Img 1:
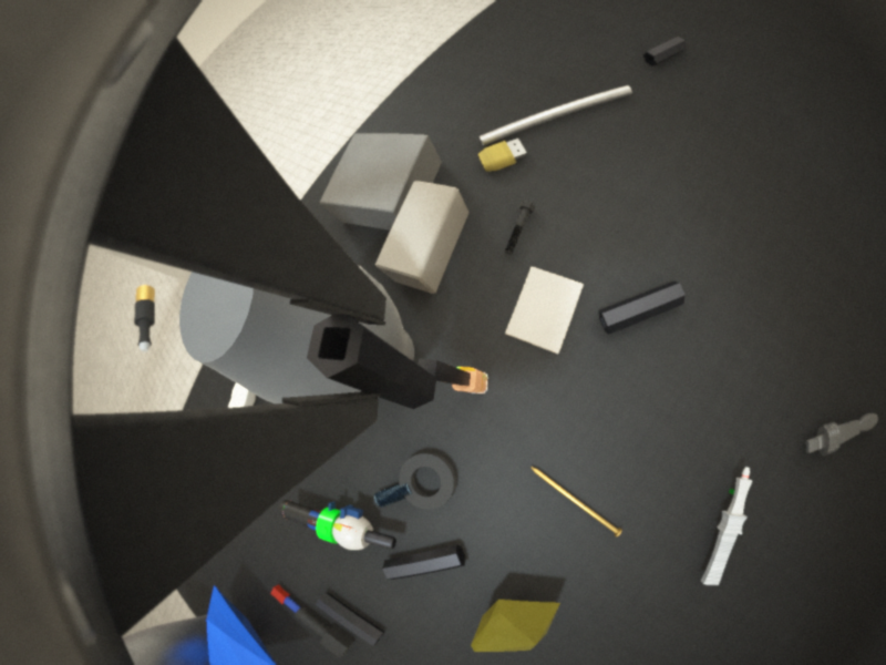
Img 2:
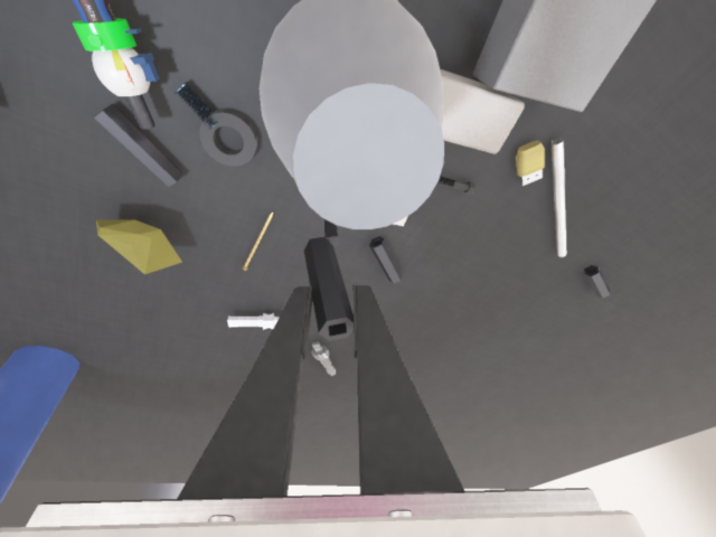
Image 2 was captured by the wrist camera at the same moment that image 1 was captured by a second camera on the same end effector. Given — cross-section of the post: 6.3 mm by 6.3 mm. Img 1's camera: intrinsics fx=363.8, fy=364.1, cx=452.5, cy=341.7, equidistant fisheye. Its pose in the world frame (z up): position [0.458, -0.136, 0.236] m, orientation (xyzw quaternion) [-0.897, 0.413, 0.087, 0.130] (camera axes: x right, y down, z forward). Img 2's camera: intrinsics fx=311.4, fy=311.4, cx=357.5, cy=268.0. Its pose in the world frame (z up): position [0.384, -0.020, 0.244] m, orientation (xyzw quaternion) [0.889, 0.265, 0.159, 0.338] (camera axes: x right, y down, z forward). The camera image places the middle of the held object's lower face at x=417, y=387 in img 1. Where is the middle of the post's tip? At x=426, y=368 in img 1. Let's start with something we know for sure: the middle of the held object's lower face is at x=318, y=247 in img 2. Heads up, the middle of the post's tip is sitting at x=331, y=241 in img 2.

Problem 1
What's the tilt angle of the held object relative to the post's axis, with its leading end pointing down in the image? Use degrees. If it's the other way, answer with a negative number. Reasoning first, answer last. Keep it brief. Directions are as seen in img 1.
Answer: Leading end at x=417, y=387
30 mm back along its center line: x=375, y=365
If it were straight, that would be at x=373, y=381
The difference has a component of 16.2 px up in the image
At about 4.12 px/mm, that's 16.2 / 4.12 = 3.9 mm
Its rear end leans asin(3.9 / 30) = 7° that way, so its leading end points down in the image
Answer: 7
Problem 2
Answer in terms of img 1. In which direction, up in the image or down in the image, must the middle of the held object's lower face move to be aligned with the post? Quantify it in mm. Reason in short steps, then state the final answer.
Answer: Leading end at x=417, y=387, post at x=426, y=368
Gap along the axis ≈ 4.7 mm
Pushed straight on, it lands at x=422, y=388
Its miss has a component of 20.0 px down in the image
Scale that way ≈ 3.03 px/mm
Offset = 20.0 / 3.03 = 6.6 mm
Answer: 6.6 mm up
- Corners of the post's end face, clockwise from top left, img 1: x=418, y=358, x=436, y=359, x=434, y=379, x=416, y=377
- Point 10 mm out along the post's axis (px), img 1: x=415, y=365
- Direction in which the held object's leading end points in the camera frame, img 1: [0.25, 0.29, 0.92]
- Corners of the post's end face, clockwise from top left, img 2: x=324, y=237, x=337, y=236, x=338, y=246, x=325, y=247
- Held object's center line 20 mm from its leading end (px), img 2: x=325, y=276
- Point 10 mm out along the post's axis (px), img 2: x=332, y=255
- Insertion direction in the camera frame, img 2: [-0.10, -0.68, 0.72]
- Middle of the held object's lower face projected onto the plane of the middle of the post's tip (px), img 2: x=318, y=241
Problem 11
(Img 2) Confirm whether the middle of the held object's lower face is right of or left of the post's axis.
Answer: Left
